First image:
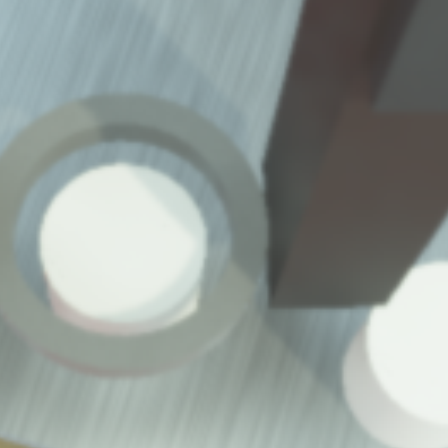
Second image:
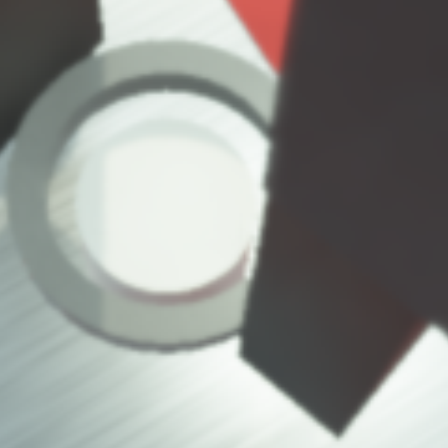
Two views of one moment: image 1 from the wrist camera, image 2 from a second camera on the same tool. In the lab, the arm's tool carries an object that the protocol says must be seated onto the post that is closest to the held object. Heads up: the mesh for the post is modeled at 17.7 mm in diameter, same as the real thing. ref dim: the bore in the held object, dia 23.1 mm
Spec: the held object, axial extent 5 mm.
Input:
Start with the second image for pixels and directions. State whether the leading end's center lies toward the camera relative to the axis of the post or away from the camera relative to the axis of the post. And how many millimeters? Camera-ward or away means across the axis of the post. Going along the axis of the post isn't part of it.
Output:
0.0 mm
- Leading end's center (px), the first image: (122, 242)
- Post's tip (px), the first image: (123, 242)
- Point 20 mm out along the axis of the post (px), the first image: (122, 172)
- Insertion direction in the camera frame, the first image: [-0.03, 0.26, 0.97]
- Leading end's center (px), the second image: (167, 203)
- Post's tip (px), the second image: (166, 203)
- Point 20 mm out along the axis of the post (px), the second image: (165, 126)
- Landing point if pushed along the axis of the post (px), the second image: (167, 203)
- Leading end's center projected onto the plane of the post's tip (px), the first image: (122, 242)
